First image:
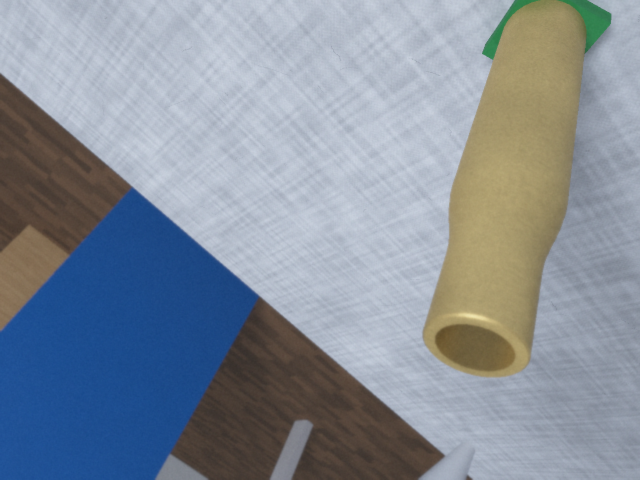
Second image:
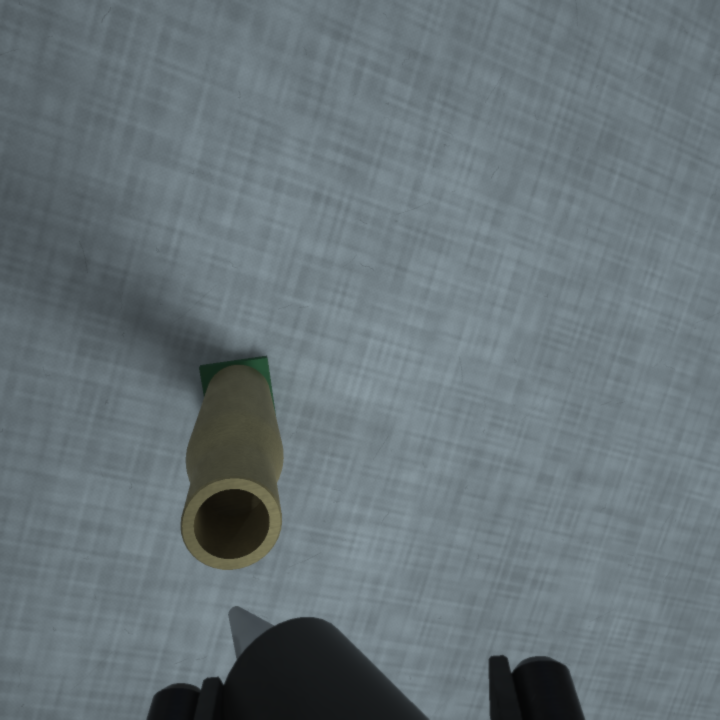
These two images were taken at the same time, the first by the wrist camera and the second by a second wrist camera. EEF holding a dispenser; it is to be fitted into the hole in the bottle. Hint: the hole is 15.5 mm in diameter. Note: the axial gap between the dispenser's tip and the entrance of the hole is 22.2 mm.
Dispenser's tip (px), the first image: (468, 447)
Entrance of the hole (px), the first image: (473, 348)
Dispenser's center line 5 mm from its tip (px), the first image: (452, 470)
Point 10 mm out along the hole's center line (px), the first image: (464, 393)
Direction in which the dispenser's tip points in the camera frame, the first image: [0.65, -0.51, 0.57]
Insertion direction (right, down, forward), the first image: [0.36, -0.70, 0.62]
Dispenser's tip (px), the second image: (234, 612)
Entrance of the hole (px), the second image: (232, 524)
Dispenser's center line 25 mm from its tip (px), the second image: (296, 700)
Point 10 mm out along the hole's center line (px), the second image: (231, 547)
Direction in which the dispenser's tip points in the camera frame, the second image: [-0.52, -0.06, 0.85]
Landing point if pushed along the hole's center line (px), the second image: (236, 550)
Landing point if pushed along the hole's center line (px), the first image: (490, 336)

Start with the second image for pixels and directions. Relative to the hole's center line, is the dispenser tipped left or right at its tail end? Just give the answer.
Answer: Right

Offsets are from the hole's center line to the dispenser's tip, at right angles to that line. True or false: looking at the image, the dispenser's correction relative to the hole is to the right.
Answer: False

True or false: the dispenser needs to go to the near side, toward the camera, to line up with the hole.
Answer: True

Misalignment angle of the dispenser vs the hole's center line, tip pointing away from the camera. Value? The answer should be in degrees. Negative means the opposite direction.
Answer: 5

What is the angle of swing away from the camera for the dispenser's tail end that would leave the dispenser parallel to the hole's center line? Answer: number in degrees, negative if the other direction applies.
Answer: 5
